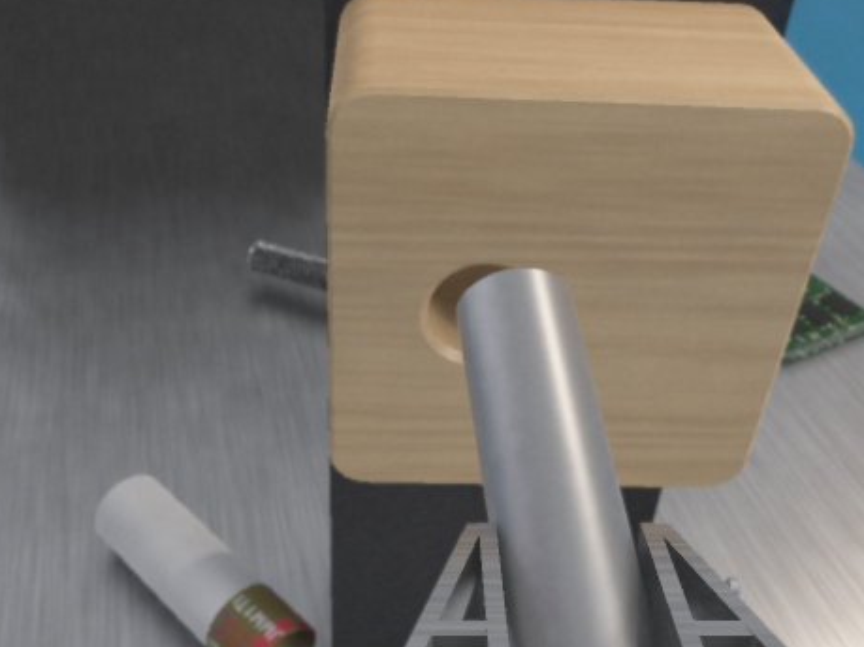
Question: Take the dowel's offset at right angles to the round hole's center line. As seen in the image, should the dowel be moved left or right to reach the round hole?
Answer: Left

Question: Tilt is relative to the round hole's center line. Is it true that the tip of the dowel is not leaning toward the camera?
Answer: No

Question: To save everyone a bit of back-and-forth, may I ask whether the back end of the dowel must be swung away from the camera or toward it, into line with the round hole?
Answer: Toward

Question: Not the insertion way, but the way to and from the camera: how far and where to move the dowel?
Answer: 15.4 mm farther from the camera

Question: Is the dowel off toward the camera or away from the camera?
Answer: toward the camera

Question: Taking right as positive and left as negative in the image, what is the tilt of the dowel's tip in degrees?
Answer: -2°

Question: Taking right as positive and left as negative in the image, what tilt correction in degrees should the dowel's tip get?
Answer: 2°

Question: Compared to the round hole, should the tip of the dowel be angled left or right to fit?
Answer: Right.
